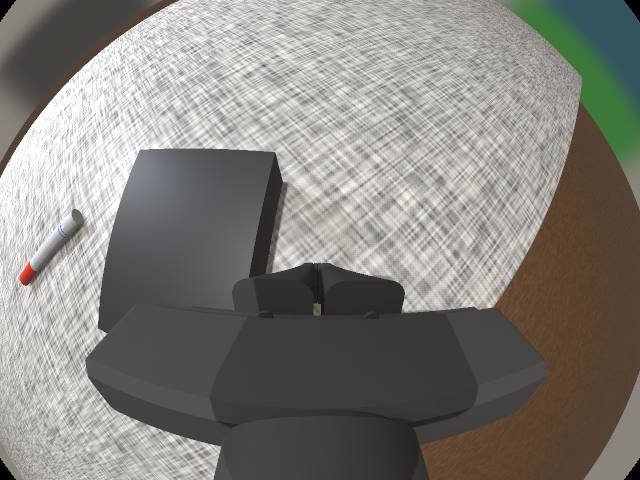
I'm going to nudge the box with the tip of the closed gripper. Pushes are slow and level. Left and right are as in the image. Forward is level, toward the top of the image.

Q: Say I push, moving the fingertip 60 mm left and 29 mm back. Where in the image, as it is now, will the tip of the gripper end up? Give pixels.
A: [207, 320]

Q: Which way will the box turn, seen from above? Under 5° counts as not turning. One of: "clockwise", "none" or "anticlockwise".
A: clockwise

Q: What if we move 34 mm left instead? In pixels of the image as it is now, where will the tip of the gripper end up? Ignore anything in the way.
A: [253, 270]

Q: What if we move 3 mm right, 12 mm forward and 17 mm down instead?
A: [321, 254]

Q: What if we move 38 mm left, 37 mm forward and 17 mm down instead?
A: [257, 213]

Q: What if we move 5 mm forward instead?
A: [317, 262]

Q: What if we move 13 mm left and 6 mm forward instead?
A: [291, 260]
